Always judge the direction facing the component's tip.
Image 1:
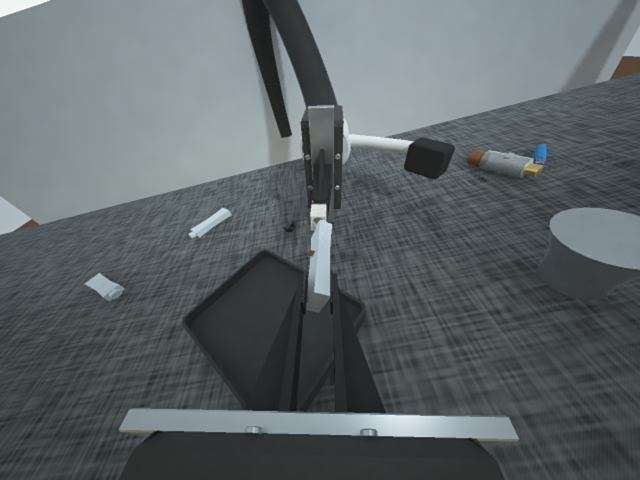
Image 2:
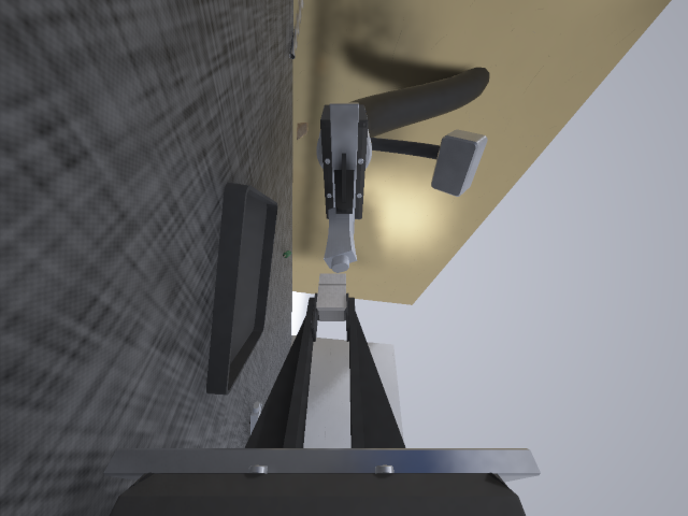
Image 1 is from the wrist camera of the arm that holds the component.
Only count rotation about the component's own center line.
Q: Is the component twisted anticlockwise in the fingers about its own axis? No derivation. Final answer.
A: Yes

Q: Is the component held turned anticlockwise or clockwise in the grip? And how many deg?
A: Anticlockwise, 22°
